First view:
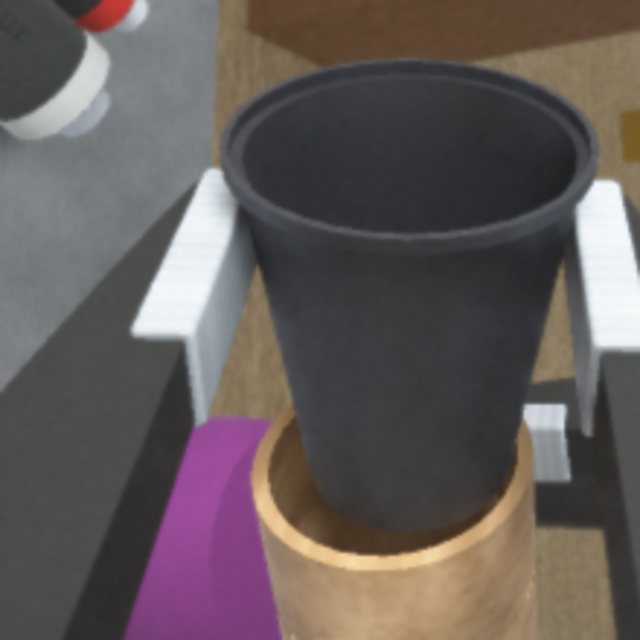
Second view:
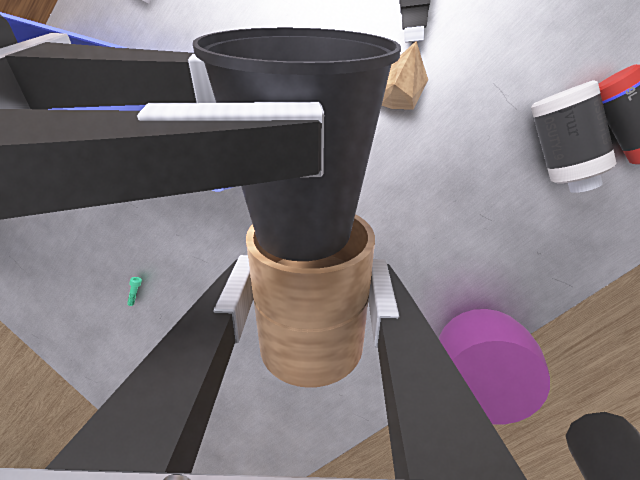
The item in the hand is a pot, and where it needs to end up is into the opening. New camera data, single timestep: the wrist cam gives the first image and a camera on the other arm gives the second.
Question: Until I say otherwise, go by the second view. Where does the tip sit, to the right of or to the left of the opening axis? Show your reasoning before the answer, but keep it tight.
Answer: Tip at [303, 231], opening at [311, 233]
Gap along the axis ≈ 3.1 mm
Pushed straight in, it lands at [303, 239]
Its miss has a component of 7.4 px to the left
Scale that way ≈ 3.01 px/mm
Offset = 7.4 / 3.01 = 2.5 mm
Answer: left
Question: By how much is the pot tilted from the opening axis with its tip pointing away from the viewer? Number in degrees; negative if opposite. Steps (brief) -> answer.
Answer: If it were straight, the pot would be seen about 59° from end-on
It's seen about 54° from end-on
Its tail end leans 59 - 54 = 5° toward the viewer, so its tip points away from the viewer
Answer: +5
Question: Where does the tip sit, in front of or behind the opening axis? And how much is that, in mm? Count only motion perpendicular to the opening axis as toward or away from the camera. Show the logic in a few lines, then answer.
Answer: The second view: tip at [303, 231], opening at [311, 233]
The first view: tip at [410, 451], opening at [393, 454]
Let g be the gap along the axis, d the offset away from the second view's camera, and s the offset to the right in the second view
s ≈ -2.5 mm
In the second view it looks 0.9 mm out along the axis: 0.85 g + 0.53 d + 0.01 s = 0.9
In the first view it looks 2.6 mm across the axis (right is positive): -0.98 d + 0.22 s = 2.6
Solving: g = 3.1 mm, d = -3.2 mm
Answer: in front, 3.2 mm
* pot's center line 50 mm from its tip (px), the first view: [412, 162]
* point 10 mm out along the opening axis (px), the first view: [388, 405]
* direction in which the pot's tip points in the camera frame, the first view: [-0.04, 0.87, 0.49]
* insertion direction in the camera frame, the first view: [0.03, 0.87, 0.49]
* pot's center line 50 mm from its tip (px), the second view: [299, 60]
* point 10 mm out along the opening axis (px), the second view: [310, 207]
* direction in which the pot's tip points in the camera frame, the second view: [-0.03, 0.79, 0.62]
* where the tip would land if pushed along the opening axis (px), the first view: [412, 466]
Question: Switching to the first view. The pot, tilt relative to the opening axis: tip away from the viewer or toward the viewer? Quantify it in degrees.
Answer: away, 1°
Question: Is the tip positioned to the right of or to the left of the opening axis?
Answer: right
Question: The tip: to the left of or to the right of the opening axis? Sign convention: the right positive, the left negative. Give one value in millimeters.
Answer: +2.6
